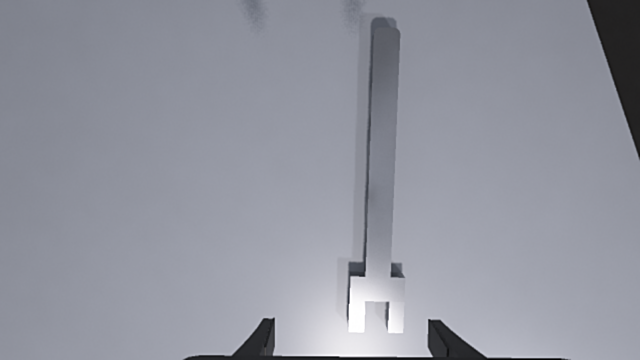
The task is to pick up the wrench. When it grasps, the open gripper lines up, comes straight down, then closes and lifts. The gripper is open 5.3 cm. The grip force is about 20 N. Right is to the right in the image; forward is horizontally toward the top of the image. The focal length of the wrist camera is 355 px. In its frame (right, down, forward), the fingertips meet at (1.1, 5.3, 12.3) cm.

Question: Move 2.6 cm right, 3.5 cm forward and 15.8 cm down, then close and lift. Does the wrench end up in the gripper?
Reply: Yes.
